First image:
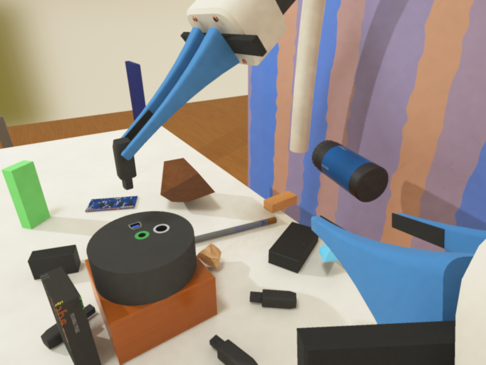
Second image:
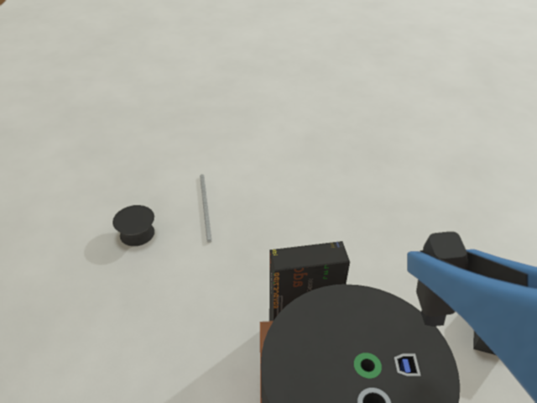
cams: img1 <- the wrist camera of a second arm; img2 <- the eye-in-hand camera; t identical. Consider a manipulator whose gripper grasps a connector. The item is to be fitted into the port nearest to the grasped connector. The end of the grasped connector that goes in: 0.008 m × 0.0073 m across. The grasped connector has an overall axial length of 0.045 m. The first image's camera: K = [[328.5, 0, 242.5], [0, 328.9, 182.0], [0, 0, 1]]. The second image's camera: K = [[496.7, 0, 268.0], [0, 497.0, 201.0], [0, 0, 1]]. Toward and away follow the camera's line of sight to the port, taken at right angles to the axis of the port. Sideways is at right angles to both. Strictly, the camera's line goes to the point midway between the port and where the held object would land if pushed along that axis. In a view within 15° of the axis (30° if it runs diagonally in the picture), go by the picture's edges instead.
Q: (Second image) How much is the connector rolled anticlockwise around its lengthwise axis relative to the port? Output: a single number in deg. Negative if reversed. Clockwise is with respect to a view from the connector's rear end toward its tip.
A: +2

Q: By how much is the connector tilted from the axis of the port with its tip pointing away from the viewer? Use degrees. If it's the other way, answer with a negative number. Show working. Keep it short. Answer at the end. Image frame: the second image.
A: If it were straight, the connector would be seen about 38° from end-on
It's seen about 35° from end-on
Its rear end leans 38 - 35 = 3° toward the viewer, so its tip points away from the viewer
Final answer: +3

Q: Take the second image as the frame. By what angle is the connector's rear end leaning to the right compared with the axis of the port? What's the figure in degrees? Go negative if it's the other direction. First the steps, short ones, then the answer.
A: Tip at (431, 318)
30 mm back along its center line: (441, 271)
If it were straight, that would be at (450, 271)
The difference has a component of 8.2 px to the left
At about 2.96 px/mm, that's 8.2 / 2.96 = 2.8 mm
Its rear end leans asin(2.8 / 30) = 5° that way, so its tip points to the right
Final answer: -5

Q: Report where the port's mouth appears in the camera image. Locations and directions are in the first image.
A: (135, 225)

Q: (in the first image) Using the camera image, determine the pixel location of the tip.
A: (128, 187)

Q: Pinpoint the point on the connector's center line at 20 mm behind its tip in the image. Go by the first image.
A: (125, 167)

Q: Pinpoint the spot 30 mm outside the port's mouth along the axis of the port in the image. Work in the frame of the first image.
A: (130, 197)

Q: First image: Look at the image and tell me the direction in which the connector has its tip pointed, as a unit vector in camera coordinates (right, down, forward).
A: [-0.05, 0.85, 0.52]

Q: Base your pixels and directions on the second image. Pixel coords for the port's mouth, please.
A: (406, 364)

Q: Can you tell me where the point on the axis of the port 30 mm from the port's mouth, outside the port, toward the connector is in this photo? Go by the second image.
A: (420, 328)

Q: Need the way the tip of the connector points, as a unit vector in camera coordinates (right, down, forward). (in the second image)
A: [0.10, 0.72, 0.68]

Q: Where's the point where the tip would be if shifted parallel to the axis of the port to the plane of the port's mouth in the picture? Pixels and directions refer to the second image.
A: (412, 365)

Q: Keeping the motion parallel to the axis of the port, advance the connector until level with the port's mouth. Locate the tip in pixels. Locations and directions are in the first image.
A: (135, 224)

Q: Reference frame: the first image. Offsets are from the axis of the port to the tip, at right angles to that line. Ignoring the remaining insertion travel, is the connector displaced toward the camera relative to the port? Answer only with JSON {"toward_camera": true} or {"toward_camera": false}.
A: {"toward_camera": false}

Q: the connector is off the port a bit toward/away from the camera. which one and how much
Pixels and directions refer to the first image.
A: away, 2.6 mm
